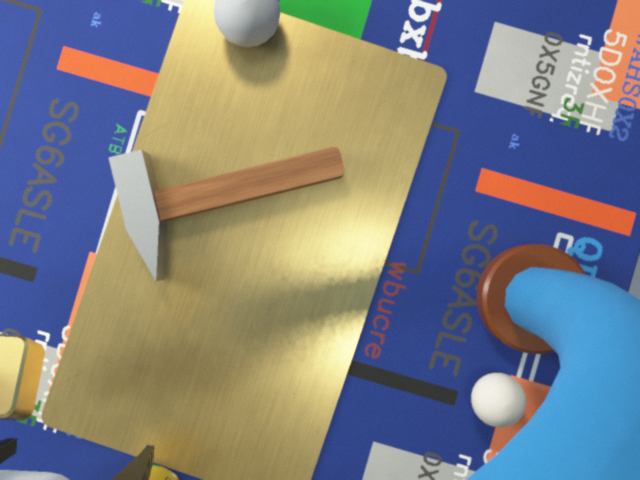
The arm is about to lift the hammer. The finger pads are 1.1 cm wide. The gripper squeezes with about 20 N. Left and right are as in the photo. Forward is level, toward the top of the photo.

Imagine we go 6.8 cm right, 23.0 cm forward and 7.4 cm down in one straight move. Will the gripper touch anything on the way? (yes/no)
yes
